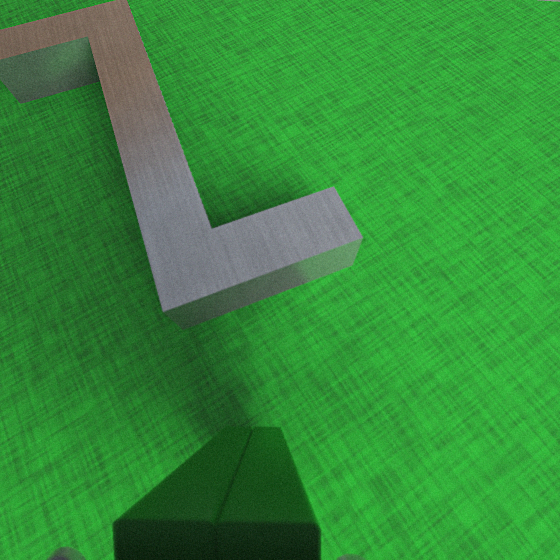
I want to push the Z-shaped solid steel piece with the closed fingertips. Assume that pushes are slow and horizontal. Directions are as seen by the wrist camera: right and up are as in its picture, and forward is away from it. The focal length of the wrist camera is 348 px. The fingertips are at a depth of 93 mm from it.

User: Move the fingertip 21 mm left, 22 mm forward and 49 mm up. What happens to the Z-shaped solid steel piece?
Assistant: It slides along with almost no turn.

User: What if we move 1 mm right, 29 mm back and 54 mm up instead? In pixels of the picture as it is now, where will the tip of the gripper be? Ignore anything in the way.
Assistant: (247, 231)

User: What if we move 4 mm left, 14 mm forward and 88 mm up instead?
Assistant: (242, 142)

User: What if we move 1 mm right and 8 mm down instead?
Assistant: (257, 481)

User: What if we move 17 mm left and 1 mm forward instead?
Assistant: (191, 449)
